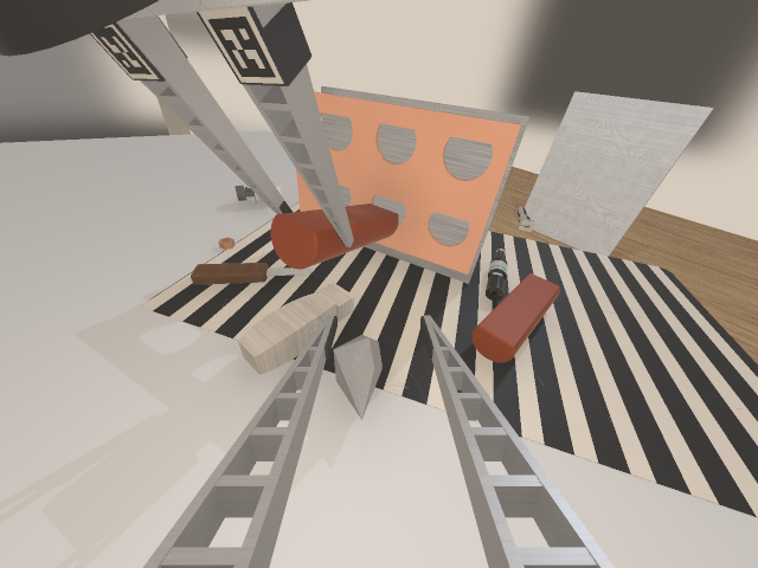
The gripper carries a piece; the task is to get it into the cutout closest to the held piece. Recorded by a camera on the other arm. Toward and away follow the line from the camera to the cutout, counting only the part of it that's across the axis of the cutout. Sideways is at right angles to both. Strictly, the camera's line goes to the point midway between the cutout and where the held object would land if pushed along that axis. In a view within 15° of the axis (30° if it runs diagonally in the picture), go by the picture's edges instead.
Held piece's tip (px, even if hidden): [381, 219]
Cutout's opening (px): [387, 209]
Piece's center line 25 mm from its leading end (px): [366, 222]
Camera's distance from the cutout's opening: 23.7 cm
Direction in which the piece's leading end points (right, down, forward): [0.45, -0.30, 0.84]
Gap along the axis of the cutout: 9 mm
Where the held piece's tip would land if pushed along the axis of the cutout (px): [386, 215]
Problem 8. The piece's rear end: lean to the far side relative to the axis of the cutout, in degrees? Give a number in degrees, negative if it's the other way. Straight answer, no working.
-10
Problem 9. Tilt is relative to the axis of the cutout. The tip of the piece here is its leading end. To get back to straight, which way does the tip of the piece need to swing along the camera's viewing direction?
Toward the camera
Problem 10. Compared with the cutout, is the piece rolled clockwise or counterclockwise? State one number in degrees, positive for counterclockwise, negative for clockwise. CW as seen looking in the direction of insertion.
-3
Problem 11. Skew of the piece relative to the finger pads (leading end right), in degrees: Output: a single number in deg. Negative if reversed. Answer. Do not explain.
1
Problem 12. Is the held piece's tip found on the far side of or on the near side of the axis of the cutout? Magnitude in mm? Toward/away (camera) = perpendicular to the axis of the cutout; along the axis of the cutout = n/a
Far side, 4 mm
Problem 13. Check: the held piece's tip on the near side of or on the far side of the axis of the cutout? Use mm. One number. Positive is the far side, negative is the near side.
4
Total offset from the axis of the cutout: 5 mm
